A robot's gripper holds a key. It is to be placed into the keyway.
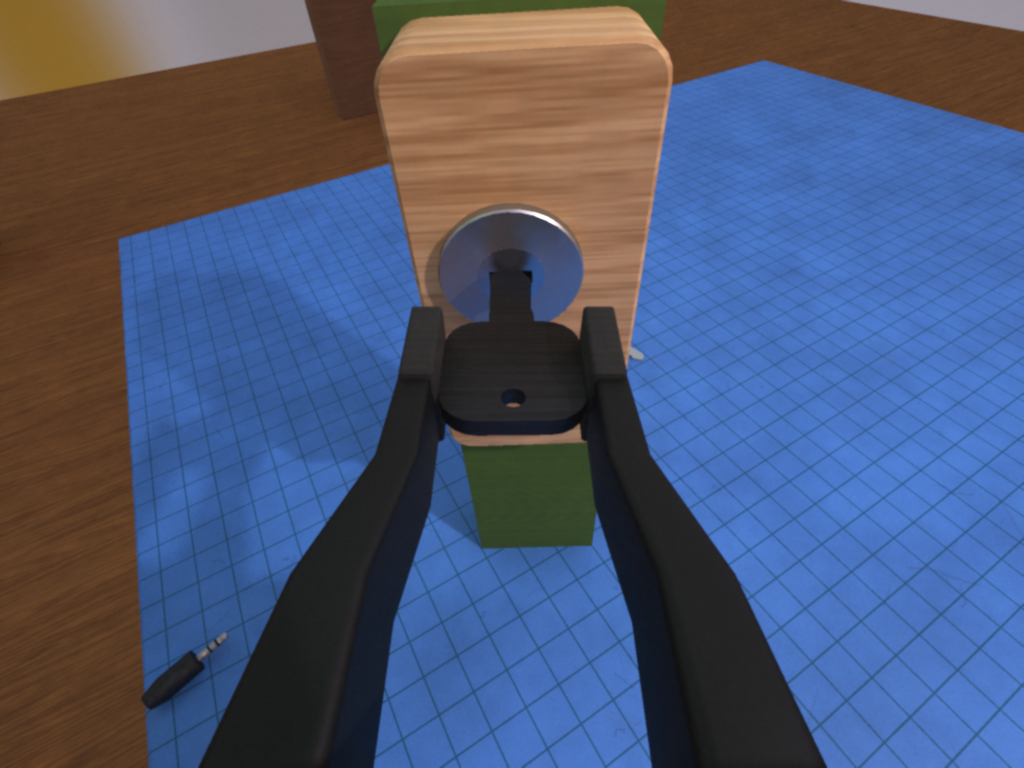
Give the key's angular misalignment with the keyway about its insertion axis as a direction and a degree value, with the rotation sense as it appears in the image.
clockwise 3 deg
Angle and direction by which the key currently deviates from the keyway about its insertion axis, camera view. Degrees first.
3° clockwise
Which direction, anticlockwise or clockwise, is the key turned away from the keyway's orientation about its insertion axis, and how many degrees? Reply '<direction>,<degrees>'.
clockwise,3
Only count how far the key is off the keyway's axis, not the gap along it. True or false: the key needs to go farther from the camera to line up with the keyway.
True
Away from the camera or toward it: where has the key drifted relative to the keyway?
Toward it
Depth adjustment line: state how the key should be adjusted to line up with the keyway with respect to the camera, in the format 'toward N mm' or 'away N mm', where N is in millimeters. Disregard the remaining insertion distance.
away 1.6 mm
